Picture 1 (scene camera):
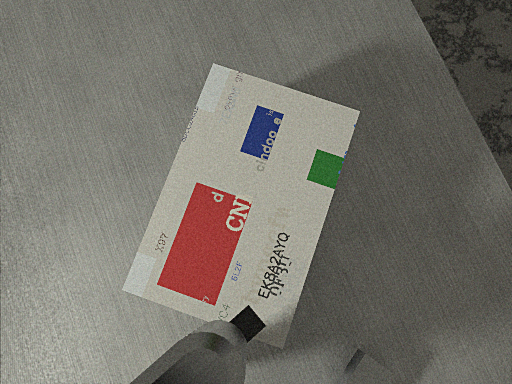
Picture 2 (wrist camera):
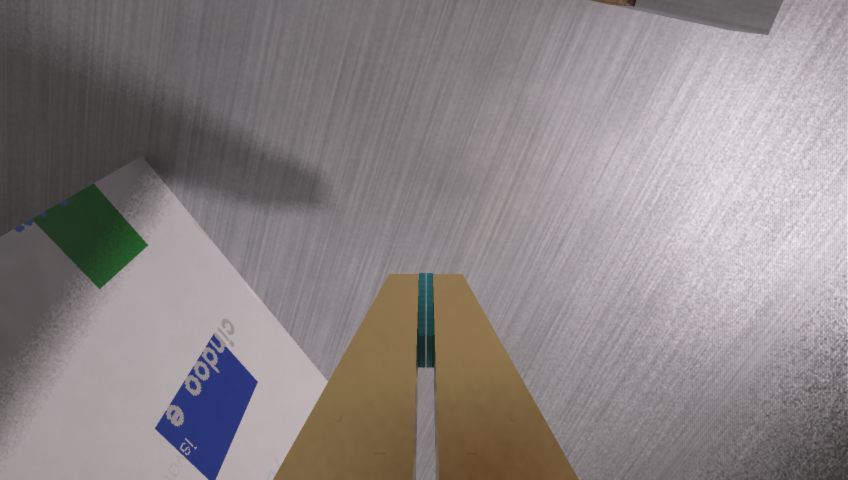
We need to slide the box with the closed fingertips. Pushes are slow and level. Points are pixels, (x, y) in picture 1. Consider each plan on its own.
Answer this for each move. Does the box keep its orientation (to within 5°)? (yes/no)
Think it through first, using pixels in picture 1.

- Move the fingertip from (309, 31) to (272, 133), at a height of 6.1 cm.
Center of mass: (247, 209)
The line of the push goes through the center of mass.
That leaves almost no lever to turn it.
Answer: yes

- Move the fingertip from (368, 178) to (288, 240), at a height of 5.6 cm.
Center of mass: (247, 209)
Looking along the push, its line passes 3.0 cm left of the center of mass.
Pushing on the left turns it clockwise.
Answer: no
